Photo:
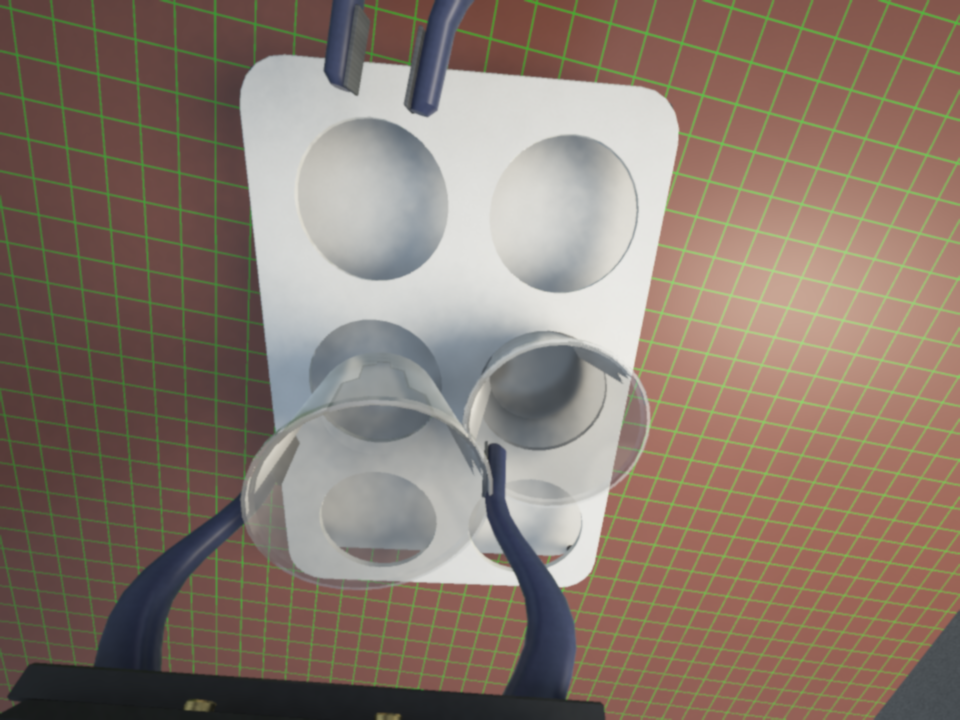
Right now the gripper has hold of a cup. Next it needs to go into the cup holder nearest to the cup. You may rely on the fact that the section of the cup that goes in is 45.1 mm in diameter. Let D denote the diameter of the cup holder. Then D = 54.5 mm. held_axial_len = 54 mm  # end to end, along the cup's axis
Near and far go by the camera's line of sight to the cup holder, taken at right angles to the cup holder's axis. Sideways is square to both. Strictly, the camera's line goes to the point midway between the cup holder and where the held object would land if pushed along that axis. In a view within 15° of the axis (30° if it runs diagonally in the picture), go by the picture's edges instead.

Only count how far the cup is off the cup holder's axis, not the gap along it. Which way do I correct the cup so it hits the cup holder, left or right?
left
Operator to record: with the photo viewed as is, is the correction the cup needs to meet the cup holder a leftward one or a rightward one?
Leftward
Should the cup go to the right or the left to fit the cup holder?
It should go to the left.
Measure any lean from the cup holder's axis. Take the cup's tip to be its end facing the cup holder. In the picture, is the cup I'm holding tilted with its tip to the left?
Yes
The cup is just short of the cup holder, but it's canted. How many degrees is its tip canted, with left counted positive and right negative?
+12°
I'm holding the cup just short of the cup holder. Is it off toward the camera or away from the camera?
It's off away from the camera.
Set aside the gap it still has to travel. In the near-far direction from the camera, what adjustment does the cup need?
Move it nearer the camera.
